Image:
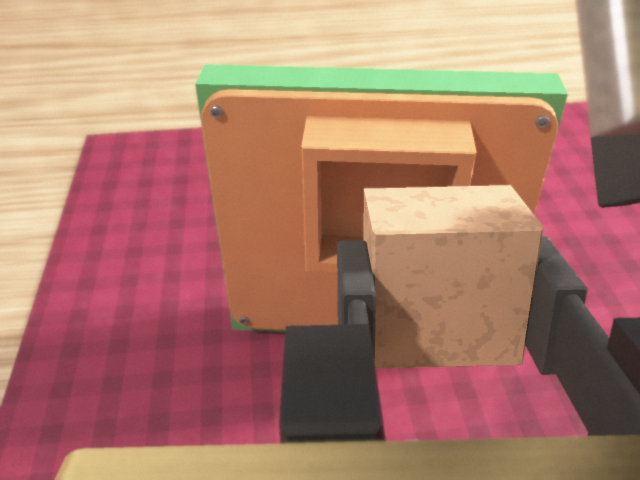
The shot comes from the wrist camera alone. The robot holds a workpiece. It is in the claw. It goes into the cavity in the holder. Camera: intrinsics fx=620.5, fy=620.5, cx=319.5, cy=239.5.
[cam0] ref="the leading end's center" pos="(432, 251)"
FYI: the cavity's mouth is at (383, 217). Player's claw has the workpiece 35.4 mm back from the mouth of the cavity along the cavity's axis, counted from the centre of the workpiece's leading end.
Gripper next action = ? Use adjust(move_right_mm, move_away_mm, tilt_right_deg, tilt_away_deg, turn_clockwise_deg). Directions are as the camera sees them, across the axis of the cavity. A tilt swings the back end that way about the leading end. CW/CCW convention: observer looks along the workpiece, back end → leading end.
adjust(-12.9, 17.4, -7, 14, 1)

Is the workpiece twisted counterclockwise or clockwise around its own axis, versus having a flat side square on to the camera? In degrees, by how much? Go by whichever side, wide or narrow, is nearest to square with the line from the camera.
clockwise, 22°

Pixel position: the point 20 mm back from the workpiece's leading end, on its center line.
(448, 293)

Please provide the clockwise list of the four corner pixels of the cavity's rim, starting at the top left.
(317, 160), (458, 165), (441, 268), (318, 262)

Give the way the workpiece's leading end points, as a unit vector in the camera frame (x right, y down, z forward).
[-0.01, -0.44, 0.90]

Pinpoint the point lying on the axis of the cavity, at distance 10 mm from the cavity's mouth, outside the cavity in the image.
(383, 239)

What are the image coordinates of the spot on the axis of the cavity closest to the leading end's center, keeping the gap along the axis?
(383, 302)

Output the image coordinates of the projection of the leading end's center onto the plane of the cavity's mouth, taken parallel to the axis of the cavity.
(424, 168)
